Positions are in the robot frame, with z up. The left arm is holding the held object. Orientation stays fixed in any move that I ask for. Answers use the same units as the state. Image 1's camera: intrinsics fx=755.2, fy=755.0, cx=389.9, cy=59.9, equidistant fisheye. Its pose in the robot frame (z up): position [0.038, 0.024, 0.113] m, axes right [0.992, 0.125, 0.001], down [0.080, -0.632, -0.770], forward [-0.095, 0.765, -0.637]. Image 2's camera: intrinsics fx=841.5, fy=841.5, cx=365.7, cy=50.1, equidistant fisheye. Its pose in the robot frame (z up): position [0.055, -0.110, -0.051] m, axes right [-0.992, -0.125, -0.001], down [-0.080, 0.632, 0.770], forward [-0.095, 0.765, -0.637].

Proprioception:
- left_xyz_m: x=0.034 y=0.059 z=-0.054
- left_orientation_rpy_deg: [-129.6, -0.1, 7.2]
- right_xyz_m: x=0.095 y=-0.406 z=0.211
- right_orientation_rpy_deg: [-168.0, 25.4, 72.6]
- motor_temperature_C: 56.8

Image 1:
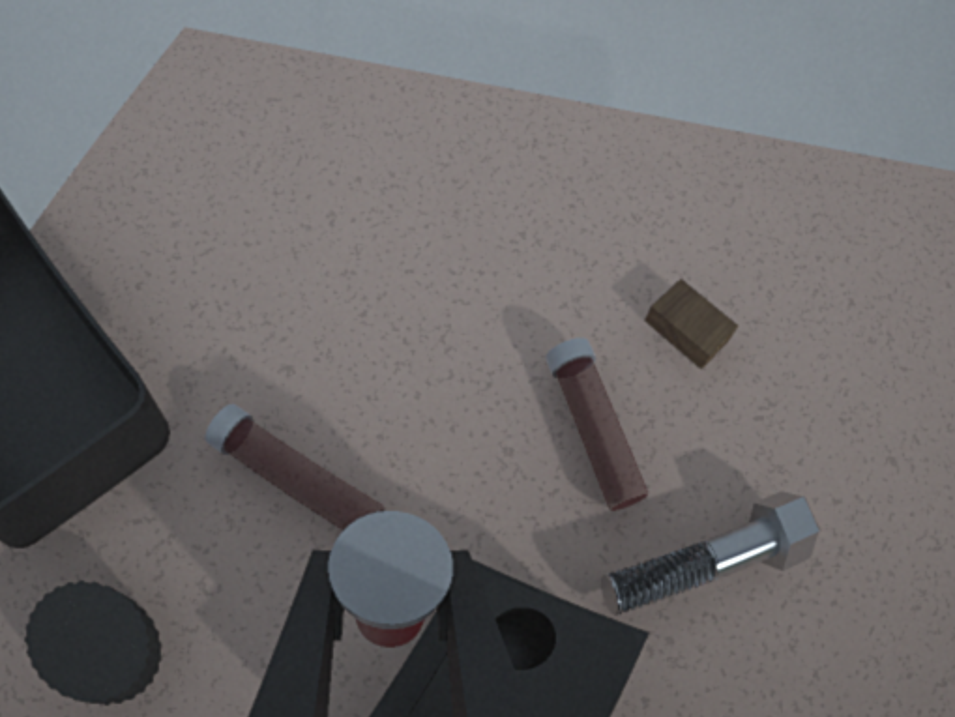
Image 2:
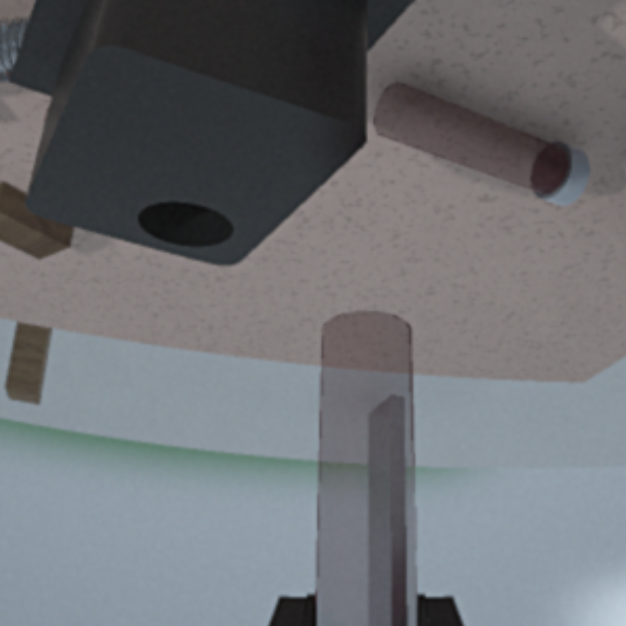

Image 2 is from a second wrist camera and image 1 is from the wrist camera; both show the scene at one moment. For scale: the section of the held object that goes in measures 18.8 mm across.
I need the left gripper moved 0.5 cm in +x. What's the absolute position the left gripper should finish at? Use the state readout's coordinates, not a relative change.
x=0.039 y=0.059 z=-0.054
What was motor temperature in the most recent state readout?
56.8 C
